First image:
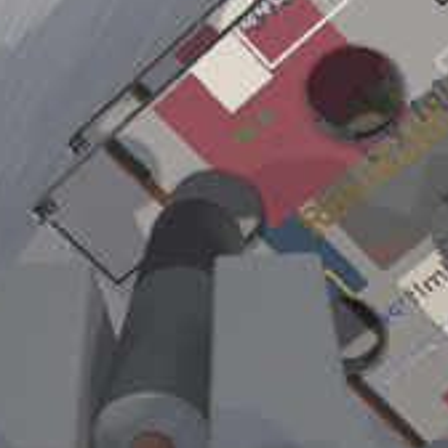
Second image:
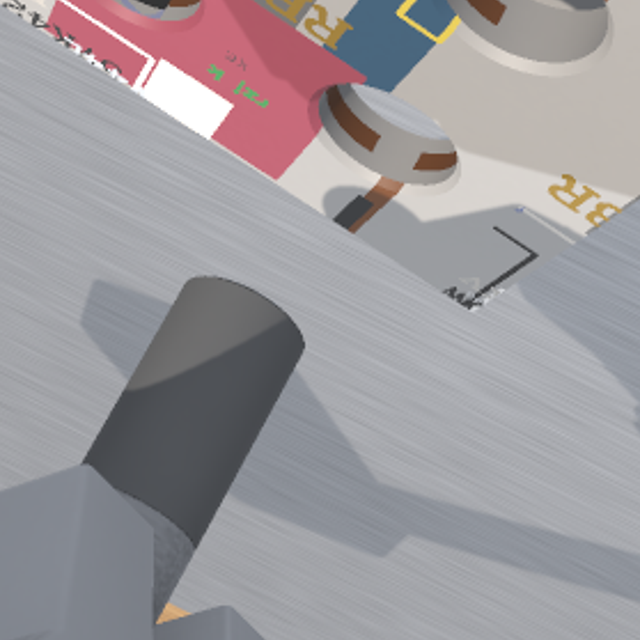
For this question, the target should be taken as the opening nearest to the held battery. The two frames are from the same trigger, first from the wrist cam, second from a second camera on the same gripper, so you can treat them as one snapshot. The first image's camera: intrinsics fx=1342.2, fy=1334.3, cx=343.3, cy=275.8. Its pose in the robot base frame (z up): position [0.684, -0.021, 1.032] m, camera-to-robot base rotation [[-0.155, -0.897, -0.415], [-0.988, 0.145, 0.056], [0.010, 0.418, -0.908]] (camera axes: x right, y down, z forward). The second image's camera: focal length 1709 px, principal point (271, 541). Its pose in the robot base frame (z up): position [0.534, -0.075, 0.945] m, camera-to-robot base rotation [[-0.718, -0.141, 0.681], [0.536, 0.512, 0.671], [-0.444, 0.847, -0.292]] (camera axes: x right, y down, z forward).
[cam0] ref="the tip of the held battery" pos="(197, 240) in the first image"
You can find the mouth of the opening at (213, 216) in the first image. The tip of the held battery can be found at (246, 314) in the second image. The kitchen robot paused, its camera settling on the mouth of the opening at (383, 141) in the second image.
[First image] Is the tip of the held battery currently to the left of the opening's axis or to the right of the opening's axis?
left
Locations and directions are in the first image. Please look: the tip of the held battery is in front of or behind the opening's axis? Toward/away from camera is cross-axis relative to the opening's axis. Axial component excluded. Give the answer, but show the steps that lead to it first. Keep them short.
The first image: tip at (197, 240), opening at (213, 216)
The second image: tip at (246, 314), opening at (383, 141)
Let g be the gap along the axis, d the offset away from the first image's camera, and s the offset to the right in the first image
s ≈ -1.3 mm
In the first image it looks 3.0 mm out along the axis: 0.39 g + 0.92 d + 0.01 s = 3.0
In the second image it looks 16.3 mm out along the axis: 0.86 g - 0.22 d - 0.45 s = 16.3
Solving: g = 17.2 mm, d = -4.0 mm
=> in front
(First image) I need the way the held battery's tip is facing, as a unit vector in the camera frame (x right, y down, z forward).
[-0.02, -0.42, 0.91]
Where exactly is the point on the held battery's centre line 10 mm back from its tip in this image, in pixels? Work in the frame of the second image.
(186, 421)
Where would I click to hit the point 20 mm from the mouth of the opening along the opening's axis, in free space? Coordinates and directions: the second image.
(270, 349)
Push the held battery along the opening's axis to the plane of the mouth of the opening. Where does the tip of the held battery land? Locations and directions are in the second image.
(342, 140)
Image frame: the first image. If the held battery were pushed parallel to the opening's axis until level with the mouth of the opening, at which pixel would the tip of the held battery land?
(209, 185)
